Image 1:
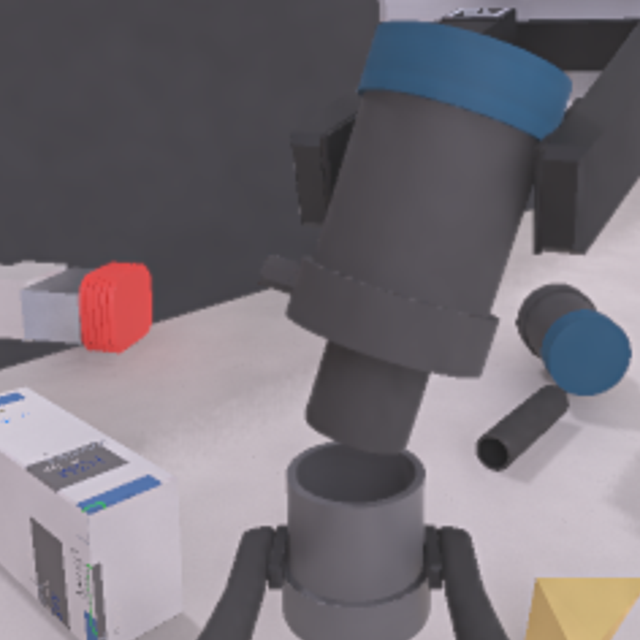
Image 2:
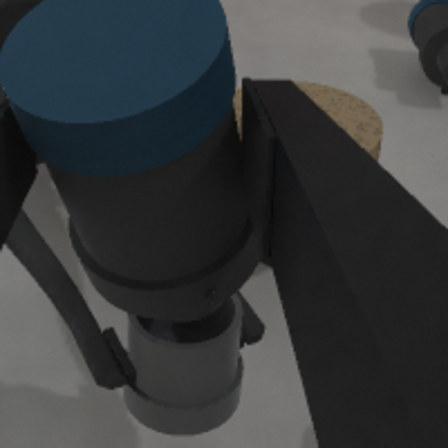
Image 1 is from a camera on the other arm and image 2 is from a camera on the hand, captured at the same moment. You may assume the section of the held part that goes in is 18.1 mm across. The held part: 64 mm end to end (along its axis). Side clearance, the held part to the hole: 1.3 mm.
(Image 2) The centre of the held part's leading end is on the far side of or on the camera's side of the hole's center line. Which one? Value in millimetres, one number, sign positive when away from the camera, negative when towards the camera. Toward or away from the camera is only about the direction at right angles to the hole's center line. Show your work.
Image 2: tip at (187, 284), hole at (185, 308)
Image 1: tip at (354, 433), hole at (355, 470)
Let g be the gap along the axis, d the offset away from image 2's camera, and s the offset to the right in image 2
s ≈ 0.3 mm
In image 2 it looks 5.0 mm out along the axis: 0.73 g + 0.68 d = 5.0
In image 1 it looks 6.2 mm out along the axis: 0.88 g - 0.43 d + 0.23 s = 6.2
Solving: g = 6.9 mm, d = -0.1 mm
So: -0.1
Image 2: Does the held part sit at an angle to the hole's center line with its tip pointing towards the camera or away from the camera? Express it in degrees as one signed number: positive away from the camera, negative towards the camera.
17
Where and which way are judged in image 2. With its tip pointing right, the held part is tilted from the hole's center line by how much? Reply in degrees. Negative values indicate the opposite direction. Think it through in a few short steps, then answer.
Tip at (187, 284)
50 mm back along its center line: (131, 109)
If it were straight, that would be at (195, 54)
The difference has a component of 58.9 px left
At about 6.31 px/mm, that's 58.9 / 6.31 = 9.3 mm
Its rear end leans asin(9.3 / 50) = 11° that way, so its tip points right
So: 11
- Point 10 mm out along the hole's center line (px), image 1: (355, 417)
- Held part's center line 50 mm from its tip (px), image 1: (446, 146)
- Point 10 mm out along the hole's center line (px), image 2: (186, 272)
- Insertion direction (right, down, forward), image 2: [-0.01, 0.92, 0.38]
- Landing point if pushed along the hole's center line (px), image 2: (186, 309)
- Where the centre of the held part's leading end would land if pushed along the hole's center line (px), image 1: (354, 469)
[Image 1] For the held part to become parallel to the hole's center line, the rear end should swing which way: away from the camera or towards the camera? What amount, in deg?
Towards, 10 degrees
